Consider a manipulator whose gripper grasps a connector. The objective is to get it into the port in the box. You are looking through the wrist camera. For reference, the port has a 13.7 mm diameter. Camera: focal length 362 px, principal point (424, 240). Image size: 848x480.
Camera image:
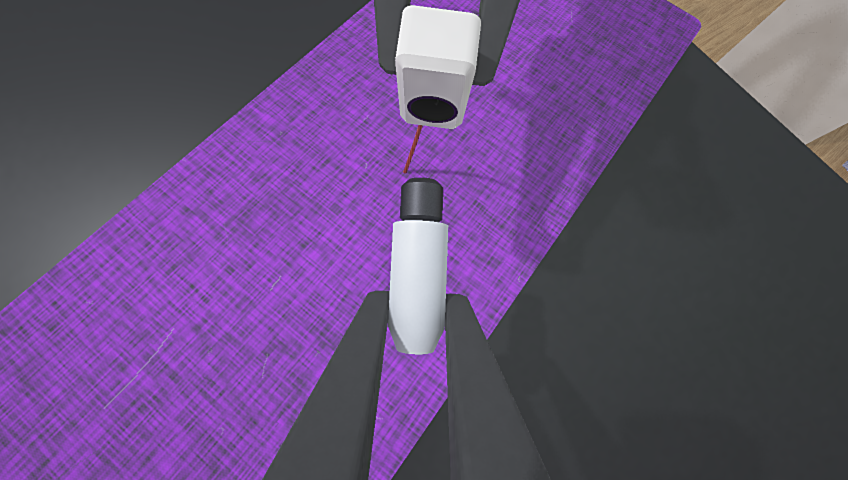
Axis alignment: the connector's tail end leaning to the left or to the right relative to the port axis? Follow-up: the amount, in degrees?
right, 5 deg
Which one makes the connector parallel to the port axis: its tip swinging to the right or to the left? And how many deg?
right, 5 deg
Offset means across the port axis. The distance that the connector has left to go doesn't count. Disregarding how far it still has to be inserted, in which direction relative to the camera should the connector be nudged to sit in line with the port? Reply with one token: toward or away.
toward
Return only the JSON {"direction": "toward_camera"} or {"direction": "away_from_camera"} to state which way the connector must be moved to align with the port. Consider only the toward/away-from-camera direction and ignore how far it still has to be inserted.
{"direction": "toward_camera"}
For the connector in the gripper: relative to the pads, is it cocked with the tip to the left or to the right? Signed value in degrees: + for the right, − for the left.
0
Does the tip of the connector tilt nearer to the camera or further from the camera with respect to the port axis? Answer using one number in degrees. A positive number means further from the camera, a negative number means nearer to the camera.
-3
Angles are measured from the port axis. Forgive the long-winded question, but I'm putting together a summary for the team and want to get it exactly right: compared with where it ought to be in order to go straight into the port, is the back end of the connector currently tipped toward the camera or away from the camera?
Away
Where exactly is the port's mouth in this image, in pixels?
(432, 110)
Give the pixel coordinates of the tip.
(422, 181)
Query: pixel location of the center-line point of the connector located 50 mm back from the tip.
(415, 342)
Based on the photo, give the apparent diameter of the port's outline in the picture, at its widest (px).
44 px
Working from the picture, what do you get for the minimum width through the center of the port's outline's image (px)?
22 px
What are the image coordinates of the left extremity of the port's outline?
(410, 107)
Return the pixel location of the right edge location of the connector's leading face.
(437, 182)
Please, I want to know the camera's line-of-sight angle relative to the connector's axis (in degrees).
75 deg
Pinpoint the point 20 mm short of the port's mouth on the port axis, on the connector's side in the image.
(424, 170)
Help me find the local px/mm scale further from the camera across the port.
1.6
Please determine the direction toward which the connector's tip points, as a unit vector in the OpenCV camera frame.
[0.04, -0.99, 0.11]
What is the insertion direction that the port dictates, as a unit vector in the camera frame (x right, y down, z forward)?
[0.13, -0.98, 0.16]
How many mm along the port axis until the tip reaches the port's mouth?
22 mm
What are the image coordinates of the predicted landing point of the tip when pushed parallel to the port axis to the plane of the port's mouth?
(431, 117)
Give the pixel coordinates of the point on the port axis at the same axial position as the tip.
(423, 176)
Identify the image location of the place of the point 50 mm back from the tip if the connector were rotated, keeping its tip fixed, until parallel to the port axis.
(401, 342)
